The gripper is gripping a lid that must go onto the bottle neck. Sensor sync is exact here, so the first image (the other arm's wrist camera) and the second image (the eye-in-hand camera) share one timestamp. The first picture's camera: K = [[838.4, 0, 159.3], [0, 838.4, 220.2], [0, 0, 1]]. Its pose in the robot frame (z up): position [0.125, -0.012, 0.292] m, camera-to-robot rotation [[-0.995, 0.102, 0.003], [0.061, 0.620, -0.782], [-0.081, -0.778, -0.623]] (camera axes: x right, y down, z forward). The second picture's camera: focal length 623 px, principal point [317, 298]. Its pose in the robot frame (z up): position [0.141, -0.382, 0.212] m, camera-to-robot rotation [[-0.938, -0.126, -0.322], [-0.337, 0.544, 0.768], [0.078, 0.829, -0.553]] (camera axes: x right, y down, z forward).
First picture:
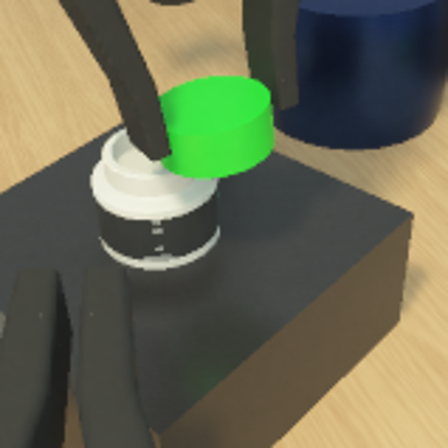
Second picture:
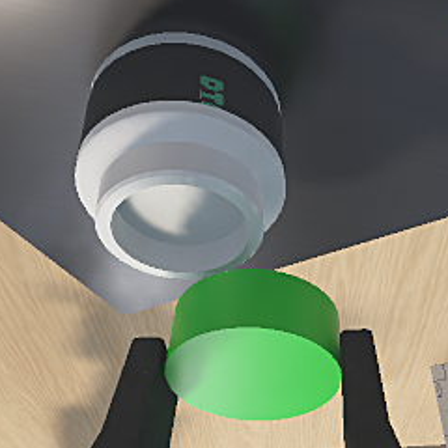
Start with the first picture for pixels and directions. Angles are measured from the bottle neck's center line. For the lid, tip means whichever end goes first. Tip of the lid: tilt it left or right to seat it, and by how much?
Left by 6°
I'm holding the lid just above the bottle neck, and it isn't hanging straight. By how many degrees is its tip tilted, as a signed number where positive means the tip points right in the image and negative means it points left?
6°
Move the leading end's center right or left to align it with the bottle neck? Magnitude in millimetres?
Left, 23 mm
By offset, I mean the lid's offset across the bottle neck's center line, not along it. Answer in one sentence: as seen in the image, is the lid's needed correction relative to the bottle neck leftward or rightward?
Its needed correction is leftward.
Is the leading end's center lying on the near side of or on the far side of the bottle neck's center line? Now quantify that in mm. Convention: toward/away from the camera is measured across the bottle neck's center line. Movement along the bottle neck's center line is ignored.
Near side, 17 mm
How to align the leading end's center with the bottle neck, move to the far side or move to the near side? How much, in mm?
Far side, 17 mm
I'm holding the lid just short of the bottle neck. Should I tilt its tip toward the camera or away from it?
Away from the camera.
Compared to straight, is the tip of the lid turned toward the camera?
Yes
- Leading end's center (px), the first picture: [216, 146]
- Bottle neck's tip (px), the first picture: [151, 147]
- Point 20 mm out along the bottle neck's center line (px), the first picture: [146, 100]
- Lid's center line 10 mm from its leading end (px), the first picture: [212, 121]
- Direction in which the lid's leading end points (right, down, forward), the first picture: [0.18, 0.80, 0.57]
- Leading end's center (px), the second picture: [257, 322]
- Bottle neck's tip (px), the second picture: [181, 232]
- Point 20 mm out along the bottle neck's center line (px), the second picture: [177, 306]
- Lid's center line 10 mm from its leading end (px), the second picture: [255, 355]
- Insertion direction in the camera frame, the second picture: [-0.08, -0.83, 0.55]
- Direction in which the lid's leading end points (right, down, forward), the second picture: [-0.01, -0.78, 0.63]
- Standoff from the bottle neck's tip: 10 mm
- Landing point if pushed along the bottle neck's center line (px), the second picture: [256, 290]
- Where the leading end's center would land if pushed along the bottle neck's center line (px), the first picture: [217, 169]
